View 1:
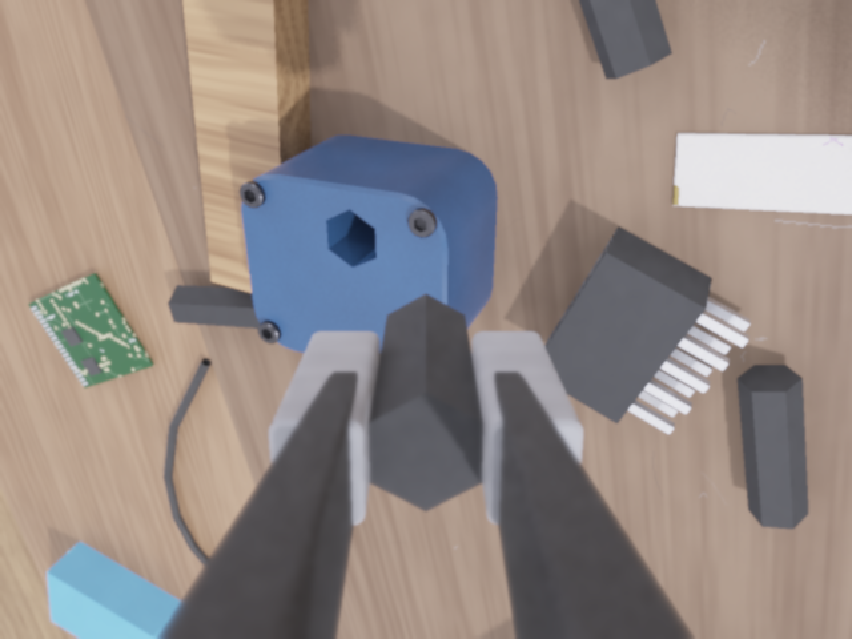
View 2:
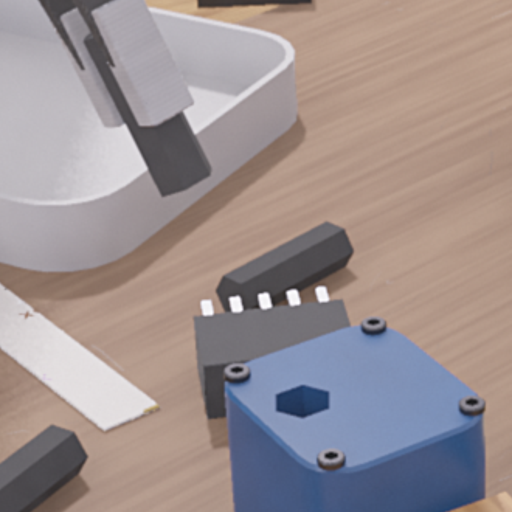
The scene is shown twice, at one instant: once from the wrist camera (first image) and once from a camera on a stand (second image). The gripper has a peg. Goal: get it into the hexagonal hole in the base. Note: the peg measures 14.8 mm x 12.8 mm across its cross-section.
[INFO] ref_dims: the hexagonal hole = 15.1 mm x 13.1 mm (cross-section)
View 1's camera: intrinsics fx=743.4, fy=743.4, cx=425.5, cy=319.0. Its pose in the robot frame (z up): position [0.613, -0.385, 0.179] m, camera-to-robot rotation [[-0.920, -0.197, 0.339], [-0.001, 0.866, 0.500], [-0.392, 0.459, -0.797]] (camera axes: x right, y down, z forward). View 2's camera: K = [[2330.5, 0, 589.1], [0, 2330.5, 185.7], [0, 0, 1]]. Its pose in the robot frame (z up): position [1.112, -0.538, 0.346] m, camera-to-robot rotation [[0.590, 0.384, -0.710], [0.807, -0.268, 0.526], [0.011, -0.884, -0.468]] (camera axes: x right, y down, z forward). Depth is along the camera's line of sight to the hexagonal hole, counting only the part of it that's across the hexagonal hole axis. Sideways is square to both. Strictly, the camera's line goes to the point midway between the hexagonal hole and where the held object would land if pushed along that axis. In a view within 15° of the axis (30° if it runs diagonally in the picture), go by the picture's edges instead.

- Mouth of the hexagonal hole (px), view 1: [351, 239]
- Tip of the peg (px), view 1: [426, 336]
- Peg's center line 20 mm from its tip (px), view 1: [426, 380]
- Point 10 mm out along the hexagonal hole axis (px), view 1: [330, 255]
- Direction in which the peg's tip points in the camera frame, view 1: [0.00, -0.29, 0.96]
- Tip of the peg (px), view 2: [187, 183]
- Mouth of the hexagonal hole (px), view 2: [302, 401]
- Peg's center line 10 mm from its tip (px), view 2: [168, 146]
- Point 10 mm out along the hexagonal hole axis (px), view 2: [300, 366]
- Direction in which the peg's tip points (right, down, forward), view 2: [0.40, 0.88, 0.27]
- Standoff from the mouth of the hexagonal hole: 45.1 mm
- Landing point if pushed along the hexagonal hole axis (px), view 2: [199, 341]
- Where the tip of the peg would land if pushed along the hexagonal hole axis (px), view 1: [508, 235]

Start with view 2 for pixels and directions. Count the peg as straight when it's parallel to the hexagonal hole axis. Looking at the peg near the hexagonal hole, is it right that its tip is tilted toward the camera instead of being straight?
Yes

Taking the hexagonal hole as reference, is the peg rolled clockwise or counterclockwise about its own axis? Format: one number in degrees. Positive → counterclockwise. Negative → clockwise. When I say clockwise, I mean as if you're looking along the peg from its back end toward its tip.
+2.7

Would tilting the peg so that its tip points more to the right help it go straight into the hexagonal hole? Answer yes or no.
no

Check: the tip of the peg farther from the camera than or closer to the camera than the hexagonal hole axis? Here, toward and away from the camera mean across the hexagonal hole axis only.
Farther

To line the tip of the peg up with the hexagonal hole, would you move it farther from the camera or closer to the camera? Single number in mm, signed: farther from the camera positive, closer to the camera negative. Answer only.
-31.0

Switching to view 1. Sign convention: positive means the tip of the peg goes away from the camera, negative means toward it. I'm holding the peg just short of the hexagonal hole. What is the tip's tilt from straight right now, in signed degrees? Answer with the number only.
25.2

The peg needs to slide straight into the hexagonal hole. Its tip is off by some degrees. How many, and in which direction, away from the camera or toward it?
25.2 degrees, away from the camera.
